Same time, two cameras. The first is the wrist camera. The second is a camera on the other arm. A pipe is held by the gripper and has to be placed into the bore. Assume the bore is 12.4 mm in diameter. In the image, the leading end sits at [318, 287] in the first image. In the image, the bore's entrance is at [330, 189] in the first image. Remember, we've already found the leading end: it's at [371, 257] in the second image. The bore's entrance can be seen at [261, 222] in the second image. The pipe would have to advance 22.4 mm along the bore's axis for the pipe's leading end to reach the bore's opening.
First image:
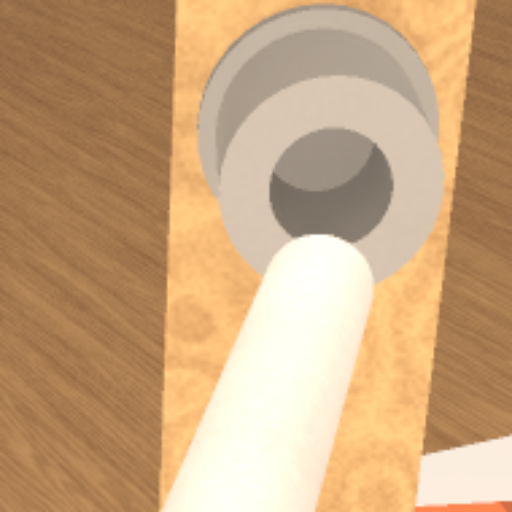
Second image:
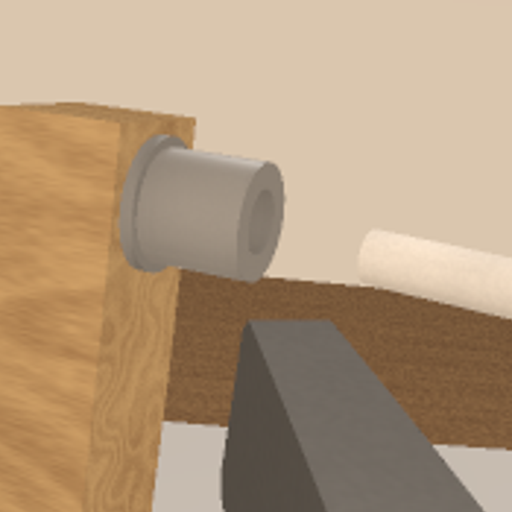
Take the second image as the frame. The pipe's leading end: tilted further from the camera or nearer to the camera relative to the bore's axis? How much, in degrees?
further, 10°

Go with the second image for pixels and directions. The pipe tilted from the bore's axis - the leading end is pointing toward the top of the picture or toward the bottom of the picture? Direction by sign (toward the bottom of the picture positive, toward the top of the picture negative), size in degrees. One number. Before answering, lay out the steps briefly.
Leading end at [371, 257]
20 mm back along its center line: [473, 280]
If it were straight, that would be at [480, 278]
The difference has a component of 3.1 px toward the bottom of the picture
At about 5.95 px/mm, that's 3.1 / 5.95 = 0.5 mm
Its rear end leans asin(0.5 / 20) = 1° that way, so its leading end points toward the top of the picture
So: -1

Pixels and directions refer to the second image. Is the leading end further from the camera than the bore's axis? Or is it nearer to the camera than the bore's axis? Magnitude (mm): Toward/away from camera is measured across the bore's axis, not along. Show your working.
The second image: leading end at [371, 257], bore at [261, 222]
The first image: leading end at [318, 287], bore at [330, 189]
Let g be the gap along the axis, d the offset away from the second image's camera, and s the offset downward in the second image
s ≈ 2.5 mm
In the second image it looks 20.2 mm out along the axis: 0.93 g + 0.36 d = 20.2
In the first image it looks -3.0 mm across the axis (right is positive): 0.89 d - 0.46 s = -3.0
Solving: g = 22.5 mm, d = -2.1 mm
So: nearer, 2.1 mm

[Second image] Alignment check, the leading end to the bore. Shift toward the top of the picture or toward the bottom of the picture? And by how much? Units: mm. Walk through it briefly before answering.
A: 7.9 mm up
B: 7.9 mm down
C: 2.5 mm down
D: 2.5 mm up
Leading end at [371, 257], bore at [261, 222]
Gap along the axis ≈ 22.4 mm
Pushed straight in, it lands at [255, 235]
Its miss has a component of 13.6 px toward the bottom of the picture
Scale that way ≈ 5.47 px/mm
Offset = 13.6 / 5.47 = 2.5 mm
So: D
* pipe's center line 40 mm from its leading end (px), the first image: [251, 477]
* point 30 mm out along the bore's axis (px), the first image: [356, 296]
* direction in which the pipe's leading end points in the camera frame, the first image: [0.23, -0.50, 0.84]
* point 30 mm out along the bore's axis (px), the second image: [417, 251]
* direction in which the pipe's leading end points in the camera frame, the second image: [-0.70, -0.20, 0.69]
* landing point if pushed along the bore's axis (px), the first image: [304, 209]
